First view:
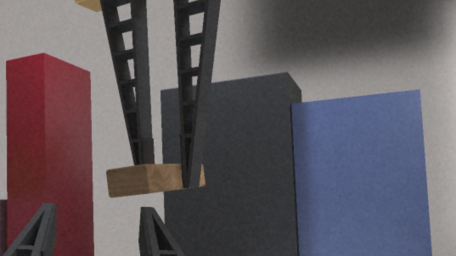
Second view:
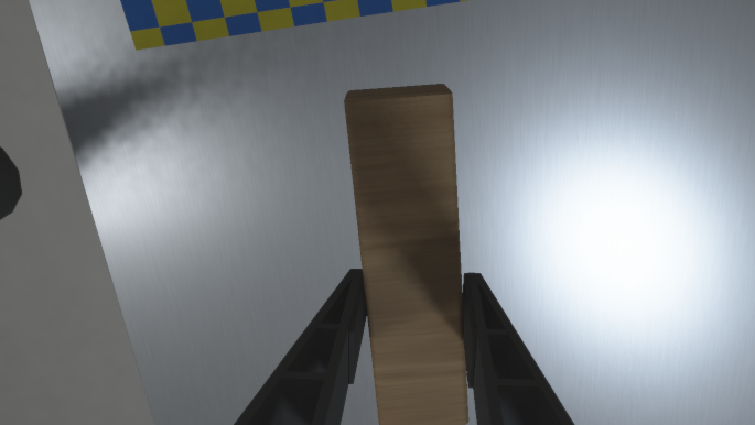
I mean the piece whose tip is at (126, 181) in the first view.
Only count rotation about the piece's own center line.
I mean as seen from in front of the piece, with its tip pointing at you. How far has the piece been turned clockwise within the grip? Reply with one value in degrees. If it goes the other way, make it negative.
-5
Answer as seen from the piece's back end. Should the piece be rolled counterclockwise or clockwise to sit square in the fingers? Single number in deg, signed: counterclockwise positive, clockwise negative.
5
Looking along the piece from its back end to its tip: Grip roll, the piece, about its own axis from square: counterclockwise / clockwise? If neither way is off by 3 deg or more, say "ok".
clockwise
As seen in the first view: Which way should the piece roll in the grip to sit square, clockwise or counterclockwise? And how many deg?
5 deg clockwise
